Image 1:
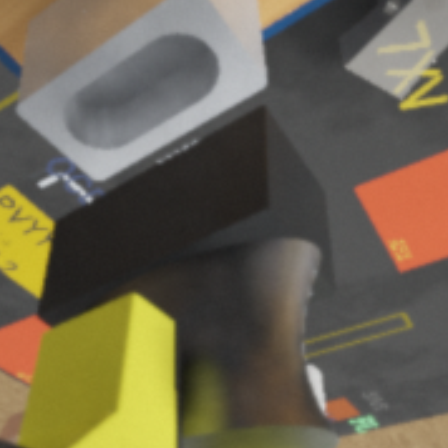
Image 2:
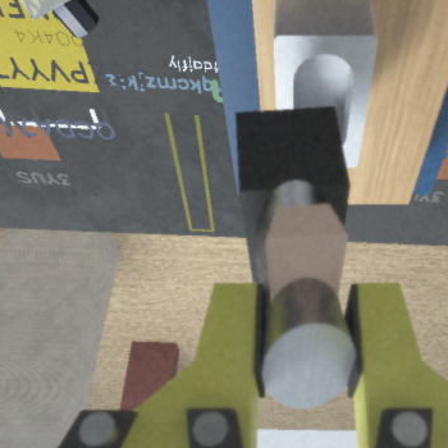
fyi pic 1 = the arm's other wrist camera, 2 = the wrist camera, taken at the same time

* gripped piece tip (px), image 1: (186, 162)
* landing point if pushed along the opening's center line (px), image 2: (283, 121)
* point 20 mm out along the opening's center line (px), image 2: (324, 180)

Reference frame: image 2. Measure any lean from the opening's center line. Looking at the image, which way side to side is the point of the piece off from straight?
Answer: Left

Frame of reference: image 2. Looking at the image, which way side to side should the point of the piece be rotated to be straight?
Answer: Right
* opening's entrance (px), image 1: (138, 96)
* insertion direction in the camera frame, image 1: [0.00, -0.88, 0.47]
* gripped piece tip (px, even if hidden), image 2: (283, 147)
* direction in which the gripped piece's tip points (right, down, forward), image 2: [-0.09, -0.88, 0.47]

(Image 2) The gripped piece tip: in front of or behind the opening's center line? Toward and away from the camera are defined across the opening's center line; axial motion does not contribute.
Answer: behind

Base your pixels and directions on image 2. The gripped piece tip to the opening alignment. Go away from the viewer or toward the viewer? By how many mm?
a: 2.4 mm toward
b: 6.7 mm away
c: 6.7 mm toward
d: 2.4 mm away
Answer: a
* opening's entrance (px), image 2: (321, 111)
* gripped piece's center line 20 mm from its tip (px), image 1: (181, 261)
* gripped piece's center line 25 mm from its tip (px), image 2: (293, 242)
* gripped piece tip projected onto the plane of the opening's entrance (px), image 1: (185, 123)

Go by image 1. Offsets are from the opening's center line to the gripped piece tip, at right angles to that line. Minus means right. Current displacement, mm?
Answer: -7.0 mm
